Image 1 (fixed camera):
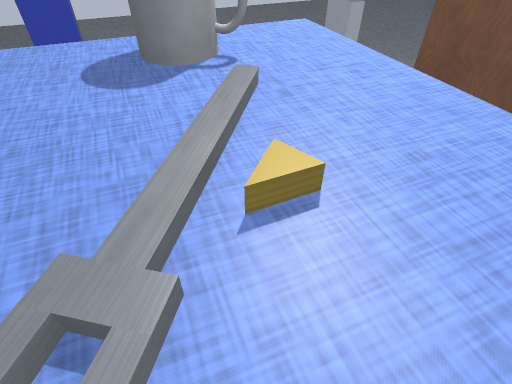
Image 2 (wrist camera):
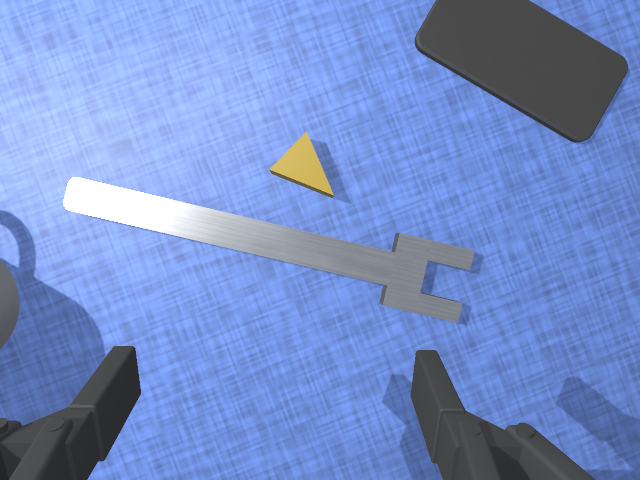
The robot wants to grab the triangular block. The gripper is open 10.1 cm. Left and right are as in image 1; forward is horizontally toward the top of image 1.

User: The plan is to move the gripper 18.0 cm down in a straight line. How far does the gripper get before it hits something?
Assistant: About 16.2 cm
